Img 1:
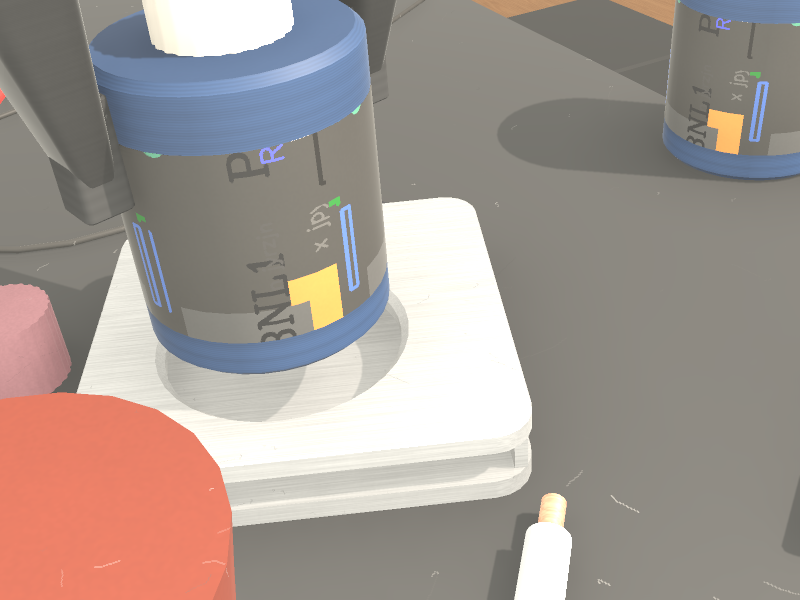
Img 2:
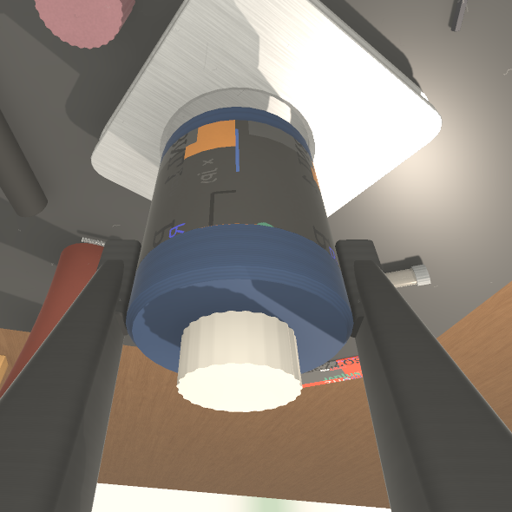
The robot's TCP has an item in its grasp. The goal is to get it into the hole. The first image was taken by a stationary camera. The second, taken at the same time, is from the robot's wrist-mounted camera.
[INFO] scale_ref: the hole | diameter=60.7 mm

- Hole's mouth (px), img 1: [282, 334]
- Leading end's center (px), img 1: [272, 303]
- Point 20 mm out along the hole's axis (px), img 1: [270, 269]
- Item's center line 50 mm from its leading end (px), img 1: [239, 118]
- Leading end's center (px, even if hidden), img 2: [235, 168]
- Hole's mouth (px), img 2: [236, 157]
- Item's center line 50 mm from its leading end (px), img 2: [237, 275]
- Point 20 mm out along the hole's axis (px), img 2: [237, 189]
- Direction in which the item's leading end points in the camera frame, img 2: [0.02, -0.65, 0.76]
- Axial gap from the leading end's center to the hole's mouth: 9 mm
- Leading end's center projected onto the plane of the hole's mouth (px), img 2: [235, 154]
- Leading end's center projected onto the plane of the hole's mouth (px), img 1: [278, 333]
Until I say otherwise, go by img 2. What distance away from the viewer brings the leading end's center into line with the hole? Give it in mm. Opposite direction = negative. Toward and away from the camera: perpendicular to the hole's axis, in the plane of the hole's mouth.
1
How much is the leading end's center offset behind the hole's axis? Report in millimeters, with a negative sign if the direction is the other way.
-1
